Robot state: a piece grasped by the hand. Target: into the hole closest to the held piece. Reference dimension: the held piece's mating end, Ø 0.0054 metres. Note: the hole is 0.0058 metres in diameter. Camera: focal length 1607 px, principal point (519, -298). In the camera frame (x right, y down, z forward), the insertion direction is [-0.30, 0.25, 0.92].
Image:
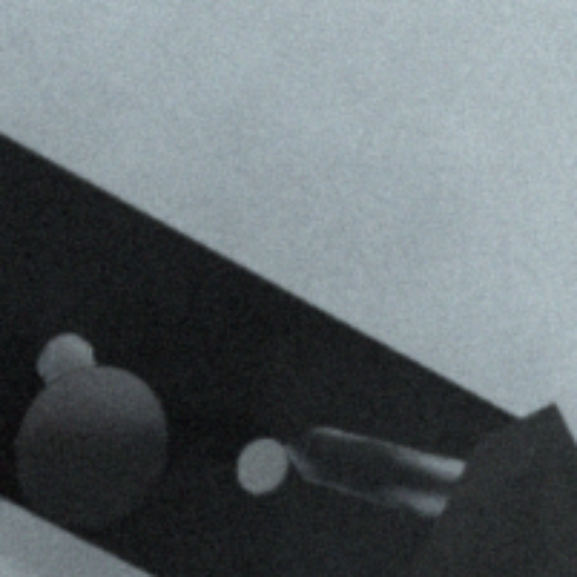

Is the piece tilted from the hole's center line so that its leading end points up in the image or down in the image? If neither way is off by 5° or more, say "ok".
ok
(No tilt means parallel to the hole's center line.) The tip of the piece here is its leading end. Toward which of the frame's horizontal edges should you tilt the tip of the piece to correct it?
Toward the top edge
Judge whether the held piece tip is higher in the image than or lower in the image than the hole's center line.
Higher
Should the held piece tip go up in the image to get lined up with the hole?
No
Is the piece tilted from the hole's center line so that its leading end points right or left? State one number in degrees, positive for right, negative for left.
-14.5
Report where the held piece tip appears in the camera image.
(287, 445)
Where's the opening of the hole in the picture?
(263, 467)
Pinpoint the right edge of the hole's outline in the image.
(289, 465)
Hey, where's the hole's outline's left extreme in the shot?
(237, 468)
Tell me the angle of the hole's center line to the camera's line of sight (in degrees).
13.8°
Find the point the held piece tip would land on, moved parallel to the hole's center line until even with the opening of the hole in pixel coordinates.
(285, 444)
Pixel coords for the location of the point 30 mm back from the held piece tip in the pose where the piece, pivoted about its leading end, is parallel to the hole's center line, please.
(340, 502)
